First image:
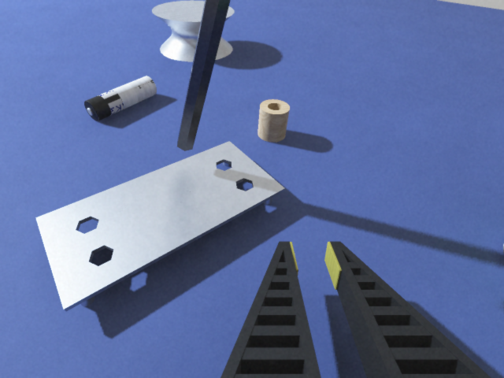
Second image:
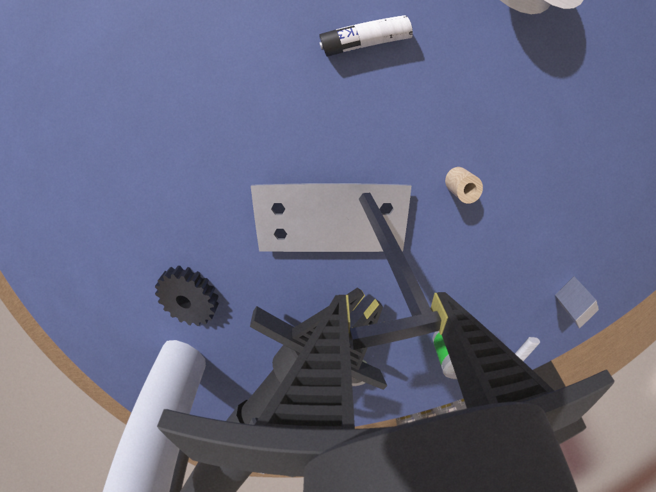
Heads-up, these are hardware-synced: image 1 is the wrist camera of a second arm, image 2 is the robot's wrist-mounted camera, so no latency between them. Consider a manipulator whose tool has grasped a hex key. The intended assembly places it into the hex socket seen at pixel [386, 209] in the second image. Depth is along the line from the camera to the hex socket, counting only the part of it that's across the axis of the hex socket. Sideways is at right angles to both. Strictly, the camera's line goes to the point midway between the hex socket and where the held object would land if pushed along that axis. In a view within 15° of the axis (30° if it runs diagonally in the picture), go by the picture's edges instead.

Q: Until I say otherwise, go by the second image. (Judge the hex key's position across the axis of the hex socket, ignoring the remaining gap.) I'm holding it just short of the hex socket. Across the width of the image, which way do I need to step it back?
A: To the right.

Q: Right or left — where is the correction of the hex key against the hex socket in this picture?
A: Right

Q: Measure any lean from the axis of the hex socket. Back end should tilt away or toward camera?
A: toward

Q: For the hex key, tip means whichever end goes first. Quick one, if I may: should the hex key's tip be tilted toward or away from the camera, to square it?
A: Away

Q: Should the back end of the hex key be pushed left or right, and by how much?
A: Left, 5°

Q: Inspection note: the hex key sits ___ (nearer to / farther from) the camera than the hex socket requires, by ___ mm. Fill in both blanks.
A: Nearer to, 17 mm

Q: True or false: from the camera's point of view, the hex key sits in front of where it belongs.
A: True
